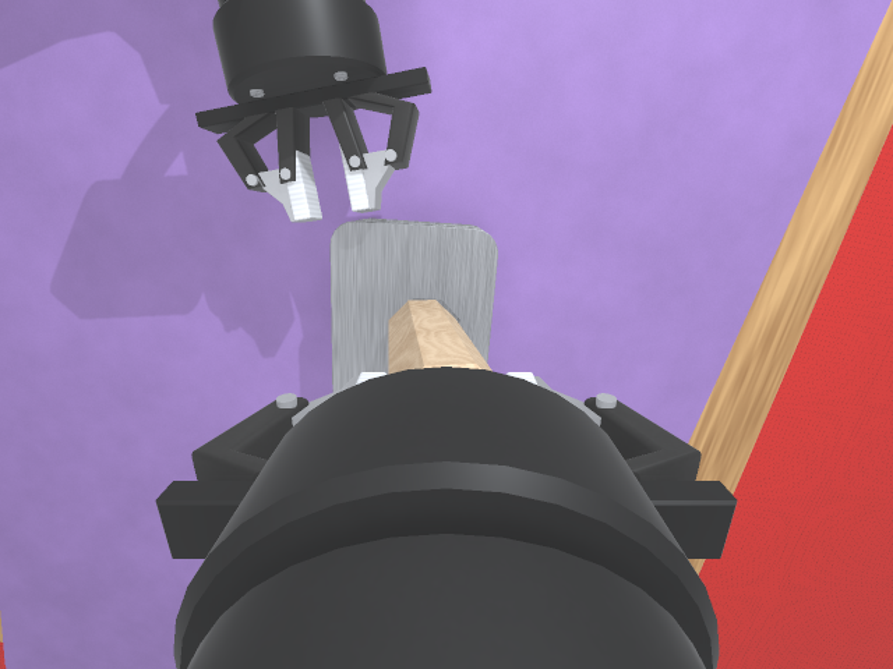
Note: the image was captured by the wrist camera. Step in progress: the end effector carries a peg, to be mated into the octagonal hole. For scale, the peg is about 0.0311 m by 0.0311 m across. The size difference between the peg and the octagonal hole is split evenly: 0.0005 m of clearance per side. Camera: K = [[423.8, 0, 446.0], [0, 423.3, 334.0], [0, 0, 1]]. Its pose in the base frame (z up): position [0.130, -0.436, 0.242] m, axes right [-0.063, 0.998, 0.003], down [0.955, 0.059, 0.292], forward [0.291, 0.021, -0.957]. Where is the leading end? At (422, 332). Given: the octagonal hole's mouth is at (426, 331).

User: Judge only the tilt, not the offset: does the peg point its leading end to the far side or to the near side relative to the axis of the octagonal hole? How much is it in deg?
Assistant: 4° to the far side

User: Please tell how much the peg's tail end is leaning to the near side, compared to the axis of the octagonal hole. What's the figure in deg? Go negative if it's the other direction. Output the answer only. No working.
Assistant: 4

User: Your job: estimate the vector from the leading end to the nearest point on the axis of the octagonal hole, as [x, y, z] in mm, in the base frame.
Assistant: [0.8, 1.7, 0.0]

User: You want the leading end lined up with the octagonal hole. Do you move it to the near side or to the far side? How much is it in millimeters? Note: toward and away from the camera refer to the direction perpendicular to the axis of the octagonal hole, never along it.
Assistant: 0.7 mm to the far side

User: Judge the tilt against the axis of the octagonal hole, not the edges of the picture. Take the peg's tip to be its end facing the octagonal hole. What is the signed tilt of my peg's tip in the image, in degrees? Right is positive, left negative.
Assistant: -7°

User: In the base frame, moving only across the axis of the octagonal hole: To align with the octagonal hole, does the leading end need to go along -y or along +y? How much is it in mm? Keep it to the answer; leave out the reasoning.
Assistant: 1.7 mm +y

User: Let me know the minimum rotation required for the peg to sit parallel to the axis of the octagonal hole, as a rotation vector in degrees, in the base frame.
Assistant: [7, 3, 0]
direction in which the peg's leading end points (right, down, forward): [-0.13, -0.25, 0.96]
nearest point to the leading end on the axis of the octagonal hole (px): (425, 334)
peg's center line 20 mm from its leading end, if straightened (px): (419, 345)
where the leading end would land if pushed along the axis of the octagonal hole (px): (422, 329)
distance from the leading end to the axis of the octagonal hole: 1.9 mm
